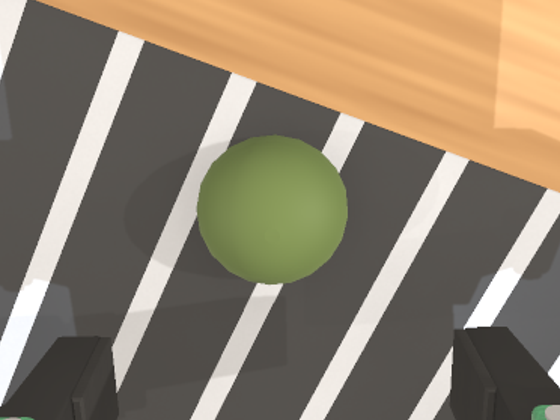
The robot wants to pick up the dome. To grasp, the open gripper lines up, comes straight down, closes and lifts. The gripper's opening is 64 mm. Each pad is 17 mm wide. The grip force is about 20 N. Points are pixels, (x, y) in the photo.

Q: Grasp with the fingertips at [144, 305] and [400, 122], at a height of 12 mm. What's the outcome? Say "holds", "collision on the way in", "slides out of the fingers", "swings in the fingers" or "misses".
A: slides out of the fingers
